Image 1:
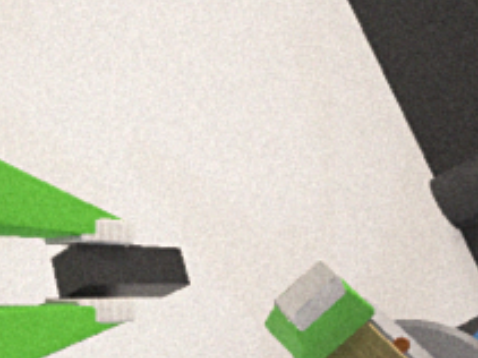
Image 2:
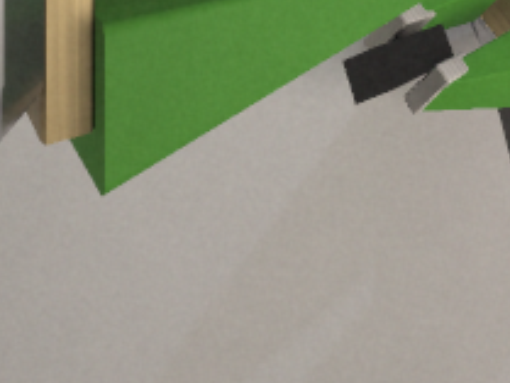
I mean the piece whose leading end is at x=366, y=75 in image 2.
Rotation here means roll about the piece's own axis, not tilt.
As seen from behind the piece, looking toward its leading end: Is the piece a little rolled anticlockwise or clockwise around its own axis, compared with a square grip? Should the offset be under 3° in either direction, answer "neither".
anticlockwise

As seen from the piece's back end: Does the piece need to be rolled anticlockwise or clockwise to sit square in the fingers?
clockwise

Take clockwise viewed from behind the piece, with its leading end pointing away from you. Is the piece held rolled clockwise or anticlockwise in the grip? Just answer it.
anticlockwise
